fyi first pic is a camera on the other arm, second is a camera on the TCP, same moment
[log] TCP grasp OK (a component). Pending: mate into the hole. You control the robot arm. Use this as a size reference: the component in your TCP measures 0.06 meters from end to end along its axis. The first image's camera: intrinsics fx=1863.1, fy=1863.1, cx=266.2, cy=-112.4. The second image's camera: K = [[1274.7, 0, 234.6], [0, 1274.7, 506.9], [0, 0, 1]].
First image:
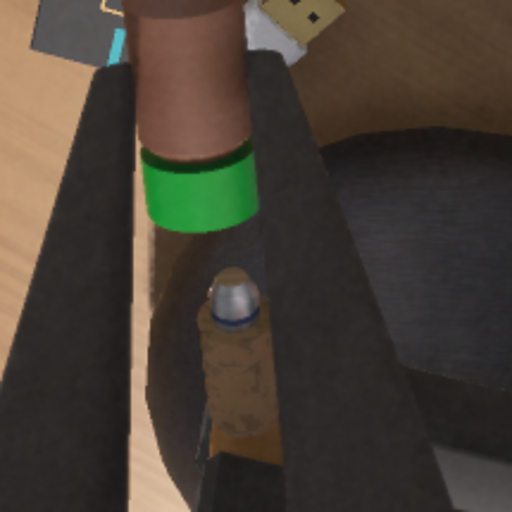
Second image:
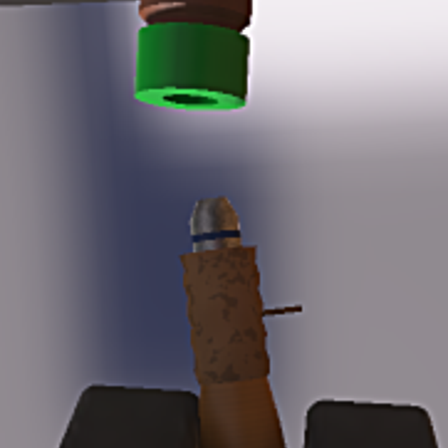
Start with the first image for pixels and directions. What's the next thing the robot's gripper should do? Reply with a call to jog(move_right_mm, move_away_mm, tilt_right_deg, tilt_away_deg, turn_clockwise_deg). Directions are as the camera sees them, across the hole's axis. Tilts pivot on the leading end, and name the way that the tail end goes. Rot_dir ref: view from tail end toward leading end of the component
jog(-1.9, -2.6, 0, -11, 0)
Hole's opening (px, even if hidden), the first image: [204, 203]
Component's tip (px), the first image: [231, 277]
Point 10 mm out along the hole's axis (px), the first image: [214, 292]
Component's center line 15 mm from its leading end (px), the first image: [243, 386]
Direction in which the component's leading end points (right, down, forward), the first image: [-0.08, -0.87, -0.48]
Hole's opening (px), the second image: [190, 100]
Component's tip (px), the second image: [211, 199]
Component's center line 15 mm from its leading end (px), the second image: [229, 345]
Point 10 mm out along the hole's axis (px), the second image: [184, 199]
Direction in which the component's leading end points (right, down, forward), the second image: [-0.12, -0.98, -0.15]
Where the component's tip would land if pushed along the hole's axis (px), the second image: [217, 98]
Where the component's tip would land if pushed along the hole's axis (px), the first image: [222, 189]
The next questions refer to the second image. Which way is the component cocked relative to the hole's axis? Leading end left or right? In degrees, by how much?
11 degrees left
